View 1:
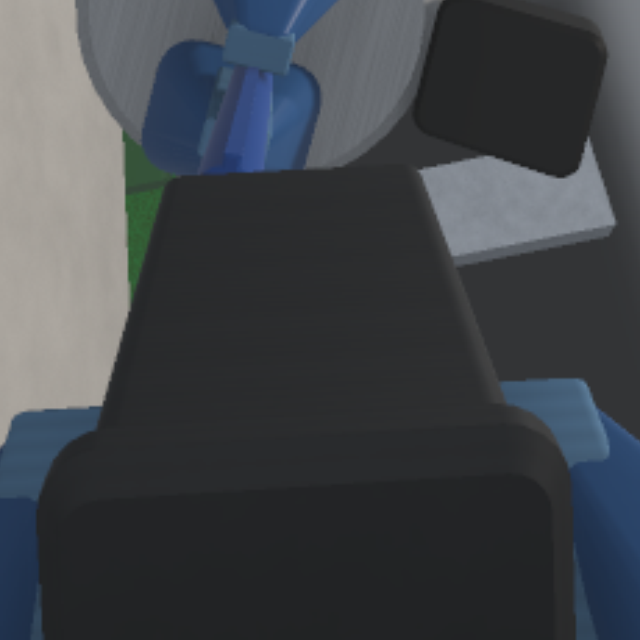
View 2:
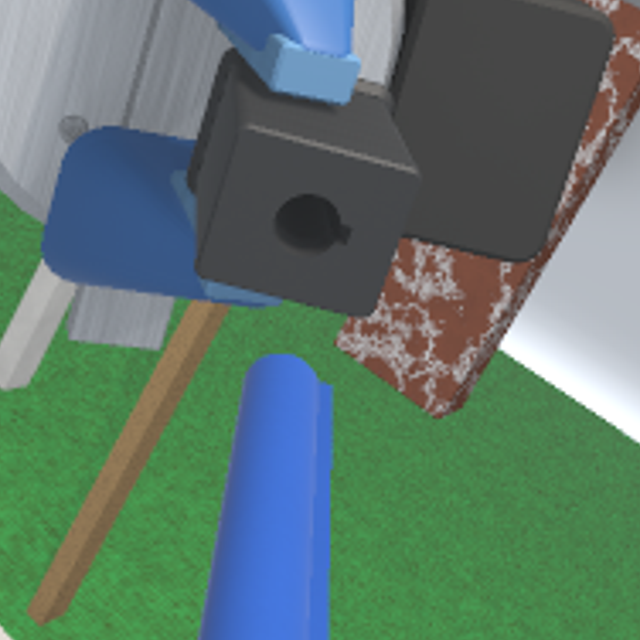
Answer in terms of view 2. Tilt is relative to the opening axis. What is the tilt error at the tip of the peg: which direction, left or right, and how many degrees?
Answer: Right, 6°

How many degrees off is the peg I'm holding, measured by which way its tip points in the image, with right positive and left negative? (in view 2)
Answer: 6°

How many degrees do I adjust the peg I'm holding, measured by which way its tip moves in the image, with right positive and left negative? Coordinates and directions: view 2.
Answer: -6°

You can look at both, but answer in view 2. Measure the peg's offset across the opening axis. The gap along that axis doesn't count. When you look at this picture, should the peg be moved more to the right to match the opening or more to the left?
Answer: right

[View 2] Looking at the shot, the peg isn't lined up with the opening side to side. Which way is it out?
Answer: Left

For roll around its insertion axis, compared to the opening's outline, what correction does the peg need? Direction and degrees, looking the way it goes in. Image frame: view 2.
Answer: Clockwise 13°

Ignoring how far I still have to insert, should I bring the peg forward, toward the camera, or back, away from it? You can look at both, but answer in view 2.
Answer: I should bring it forward.

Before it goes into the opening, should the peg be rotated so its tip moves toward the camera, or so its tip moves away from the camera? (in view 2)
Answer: It should be rotated so its tip moves toward the camera.
